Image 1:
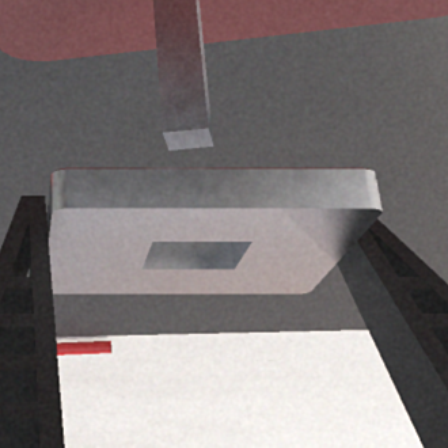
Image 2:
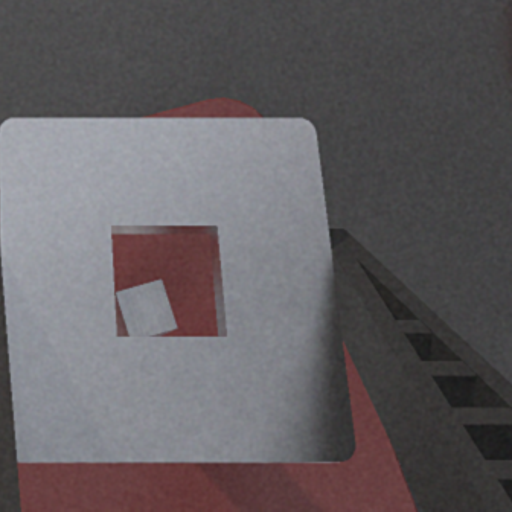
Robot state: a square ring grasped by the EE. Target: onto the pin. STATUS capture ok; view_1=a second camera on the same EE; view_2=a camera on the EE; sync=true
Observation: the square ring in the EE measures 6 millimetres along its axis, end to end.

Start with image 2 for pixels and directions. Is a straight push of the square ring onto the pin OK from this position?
Not yet. Twist the square ring 15° counterclockwise, as seen from its tail end. Then push it straight on.
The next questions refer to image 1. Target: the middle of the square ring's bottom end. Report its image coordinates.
(191, 218)
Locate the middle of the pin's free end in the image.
(188, 139)
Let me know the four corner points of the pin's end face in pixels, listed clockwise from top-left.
(162, 132), (208, 128), (213, 146), (169, 150)
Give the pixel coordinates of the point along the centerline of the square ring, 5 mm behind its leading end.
(194, 251)
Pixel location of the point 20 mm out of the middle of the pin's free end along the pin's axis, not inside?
(199, 265)
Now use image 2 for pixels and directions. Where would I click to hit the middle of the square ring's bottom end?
(161, 286)
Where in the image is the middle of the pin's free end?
(146, 310)
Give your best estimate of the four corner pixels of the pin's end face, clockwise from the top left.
(115, 292), (161, 279), (177, 328), (131, 341)
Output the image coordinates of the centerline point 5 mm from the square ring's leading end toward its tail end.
(167, 281)
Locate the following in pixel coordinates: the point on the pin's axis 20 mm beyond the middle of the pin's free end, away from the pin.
(171, 294)
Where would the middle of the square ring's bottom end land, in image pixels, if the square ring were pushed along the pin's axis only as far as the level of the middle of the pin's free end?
(147, 296)
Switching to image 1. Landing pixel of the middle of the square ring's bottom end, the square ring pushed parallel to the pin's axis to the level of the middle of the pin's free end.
(185, 144)
